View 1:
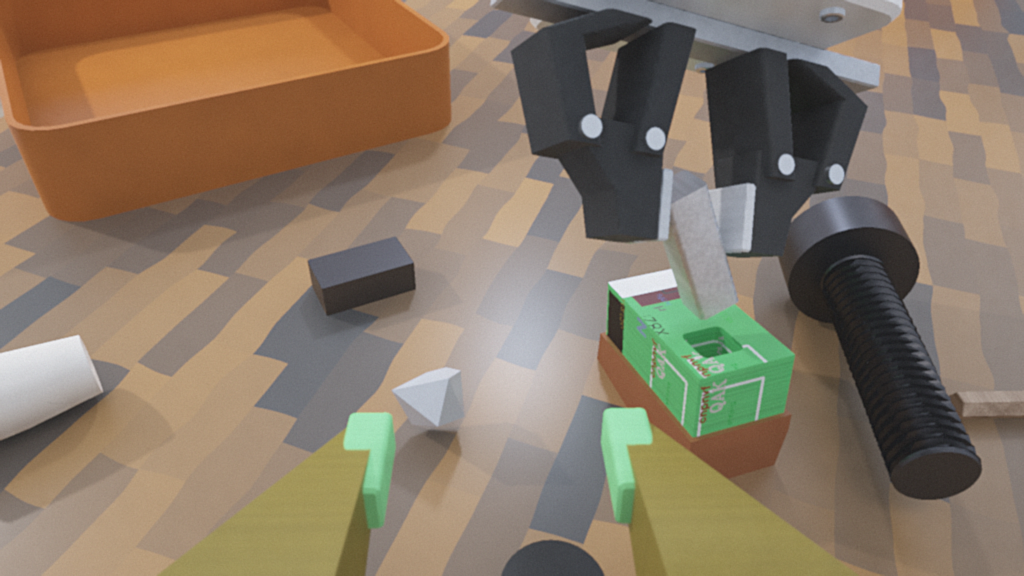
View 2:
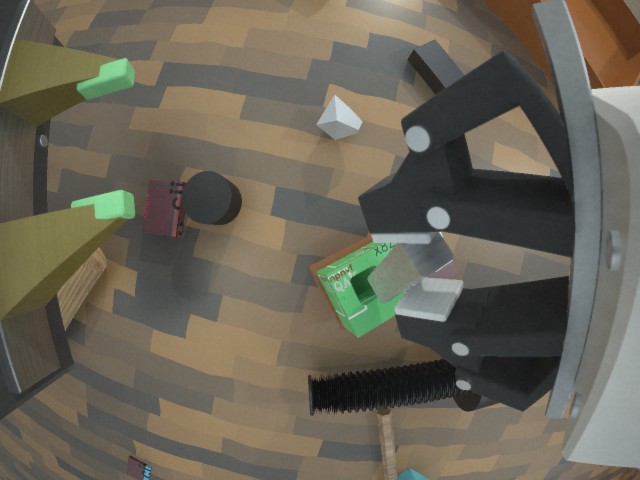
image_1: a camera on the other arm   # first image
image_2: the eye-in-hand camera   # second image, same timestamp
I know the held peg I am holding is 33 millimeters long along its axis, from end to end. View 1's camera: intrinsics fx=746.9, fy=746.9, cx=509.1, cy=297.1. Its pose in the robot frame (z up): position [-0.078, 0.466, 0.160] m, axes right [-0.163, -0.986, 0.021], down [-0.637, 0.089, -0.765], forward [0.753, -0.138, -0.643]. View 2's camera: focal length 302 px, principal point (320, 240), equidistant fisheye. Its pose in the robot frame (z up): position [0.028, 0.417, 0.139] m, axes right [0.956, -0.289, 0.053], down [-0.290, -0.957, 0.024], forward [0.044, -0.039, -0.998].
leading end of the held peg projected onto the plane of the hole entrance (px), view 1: (705, 335)

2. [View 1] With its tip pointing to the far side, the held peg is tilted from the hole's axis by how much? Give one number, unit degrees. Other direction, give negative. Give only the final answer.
10
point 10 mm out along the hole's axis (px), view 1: (716, 307)
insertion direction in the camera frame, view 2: [-0.21, 0.05, 0.98]
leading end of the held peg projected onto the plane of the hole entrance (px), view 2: (375, 281)

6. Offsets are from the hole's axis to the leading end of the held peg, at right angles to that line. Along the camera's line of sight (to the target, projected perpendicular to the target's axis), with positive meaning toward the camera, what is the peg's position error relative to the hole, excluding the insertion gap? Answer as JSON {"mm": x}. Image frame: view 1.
{"mm": -2.3}

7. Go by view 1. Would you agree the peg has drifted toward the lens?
No
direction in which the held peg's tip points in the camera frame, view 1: [0.37, 0.76, 0.53]
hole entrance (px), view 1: (712, 341)
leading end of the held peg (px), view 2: (387, 283)
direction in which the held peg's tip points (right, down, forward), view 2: [-0.08, 0.37, 0.92]
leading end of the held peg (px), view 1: (709, 301)

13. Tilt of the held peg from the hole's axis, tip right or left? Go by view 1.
right
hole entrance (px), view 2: (369, 285)
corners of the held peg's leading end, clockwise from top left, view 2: (365, 277), (391, 263), (408, 289), (382, 305)
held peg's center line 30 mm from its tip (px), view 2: (423, 253)
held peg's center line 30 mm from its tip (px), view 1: (679, 198)

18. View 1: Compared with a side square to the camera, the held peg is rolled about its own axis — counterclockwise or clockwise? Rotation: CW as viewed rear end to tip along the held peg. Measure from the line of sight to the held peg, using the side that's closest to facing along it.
counterclockwise
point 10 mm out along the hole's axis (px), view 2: (380, 288)
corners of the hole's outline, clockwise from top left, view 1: (679, 334), (719, 325), (745, 349), (704, 359)
